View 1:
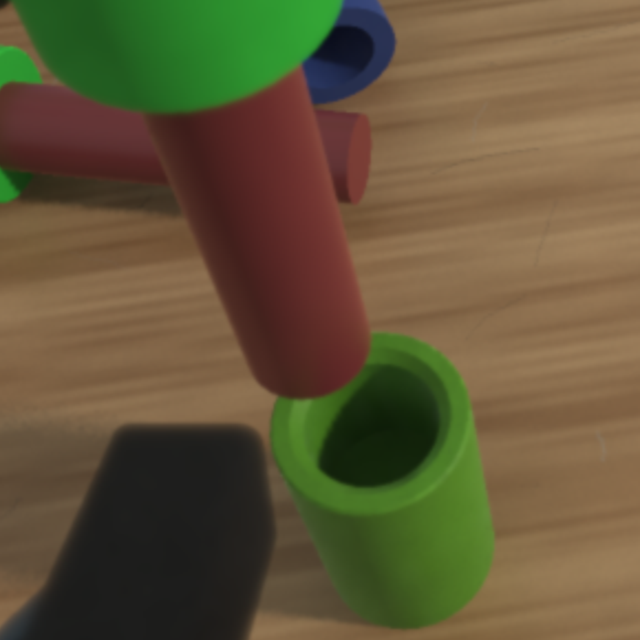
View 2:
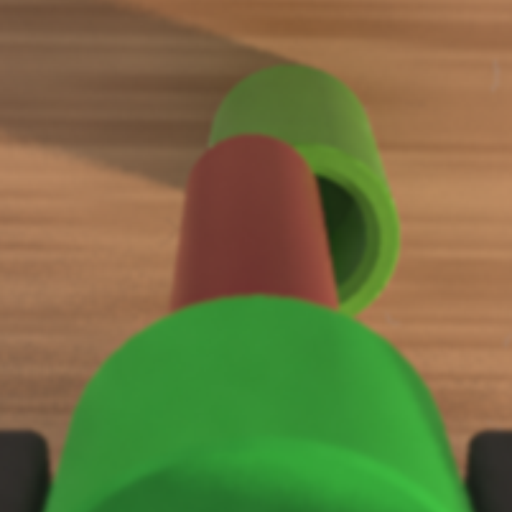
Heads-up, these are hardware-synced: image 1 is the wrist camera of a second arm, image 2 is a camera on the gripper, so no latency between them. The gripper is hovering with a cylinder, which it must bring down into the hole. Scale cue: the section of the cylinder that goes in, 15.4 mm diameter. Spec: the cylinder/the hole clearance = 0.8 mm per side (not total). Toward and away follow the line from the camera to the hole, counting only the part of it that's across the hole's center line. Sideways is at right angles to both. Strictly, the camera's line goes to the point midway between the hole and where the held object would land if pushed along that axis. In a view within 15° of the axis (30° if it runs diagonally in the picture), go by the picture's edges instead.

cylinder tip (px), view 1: (308, 344)
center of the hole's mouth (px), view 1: (370, 418)
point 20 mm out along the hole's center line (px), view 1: (345, 340)
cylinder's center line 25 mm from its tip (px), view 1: (270, 230)
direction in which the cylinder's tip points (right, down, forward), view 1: [0.00, 0.57, 0.82]
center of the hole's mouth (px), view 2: (299, 241)
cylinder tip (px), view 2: (251, 197)
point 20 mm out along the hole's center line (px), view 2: (304, 305)
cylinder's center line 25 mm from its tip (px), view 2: (252, 277)
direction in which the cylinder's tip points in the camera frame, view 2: [-0.01, -0.34, 0.94]
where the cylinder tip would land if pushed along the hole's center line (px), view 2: (251, 179)
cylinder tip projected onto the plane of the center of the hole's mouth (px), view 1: (318, 370)

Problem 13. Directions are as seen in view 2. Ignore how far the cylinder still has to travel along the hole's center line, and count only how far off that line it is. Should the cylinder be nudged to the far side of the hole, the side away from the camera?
Yes

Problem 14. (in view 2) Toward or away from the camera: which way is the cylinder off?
Toward the camera

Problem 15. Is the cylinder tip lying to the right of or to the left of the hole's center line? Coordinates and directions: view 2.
left

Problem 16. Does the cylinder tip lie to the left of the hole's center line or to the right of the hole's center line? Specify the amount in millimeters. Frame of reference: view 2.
6 mm left

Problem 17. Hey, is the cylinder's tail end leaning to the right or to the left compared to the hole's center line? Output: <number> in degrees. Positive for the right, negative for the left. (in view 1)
1

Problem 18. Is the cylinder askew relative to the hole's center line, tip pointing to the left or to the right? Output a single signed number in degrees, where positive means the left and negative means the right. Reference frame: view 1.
1
